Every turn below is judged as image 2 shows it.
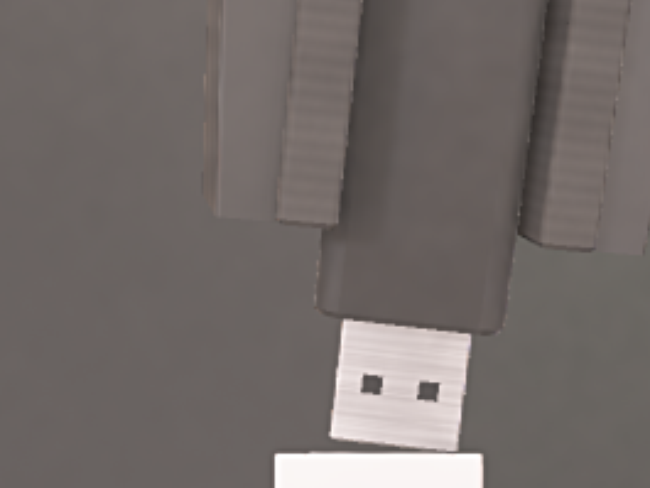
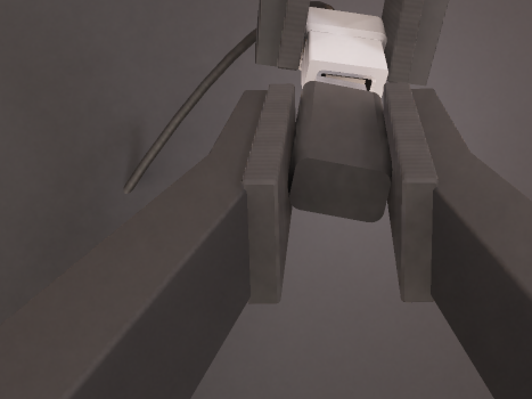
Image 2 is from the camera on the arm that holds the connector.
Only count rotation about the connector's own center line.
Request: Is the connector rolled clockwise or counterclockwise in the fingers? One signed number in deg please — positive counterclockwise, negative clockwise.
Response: -11.9

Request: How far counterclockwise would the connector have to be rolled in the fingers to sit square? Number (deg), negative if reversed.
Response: 11.9
